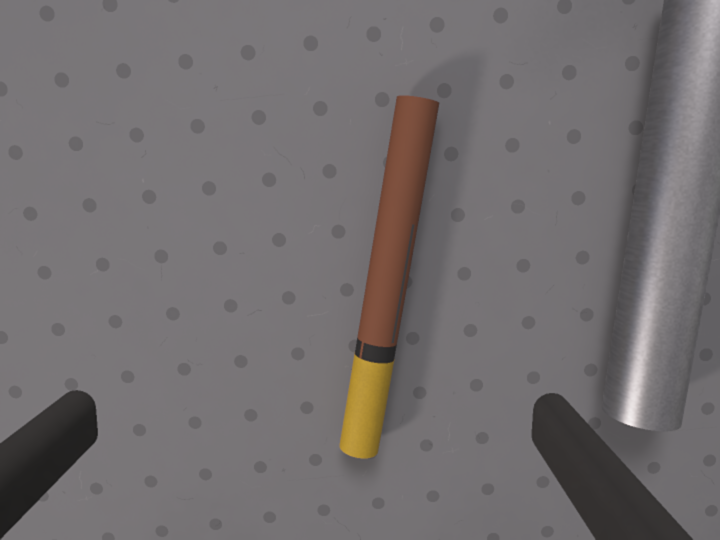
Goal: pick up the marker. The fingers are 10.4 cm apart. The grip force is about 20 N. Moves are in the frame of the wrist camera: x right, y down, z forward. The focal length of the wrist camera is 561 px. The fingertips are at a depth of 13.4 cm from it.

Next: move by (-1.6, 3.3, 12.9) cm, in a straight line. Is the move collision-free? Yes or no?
No

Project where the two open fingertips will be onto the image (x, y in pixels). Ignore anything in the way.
(191, 417) and (413, 418)
